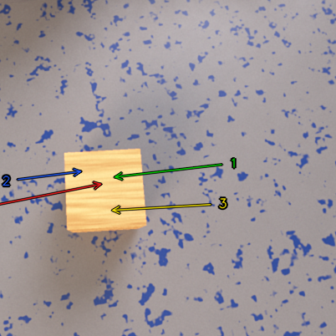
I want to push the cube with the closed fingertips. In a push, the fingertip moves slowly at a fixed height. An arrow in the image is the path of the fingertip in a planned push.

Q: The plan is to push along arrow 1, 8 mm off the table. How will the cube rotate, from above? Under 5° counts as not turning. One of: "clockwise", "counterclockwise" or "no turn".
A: counterclockwise
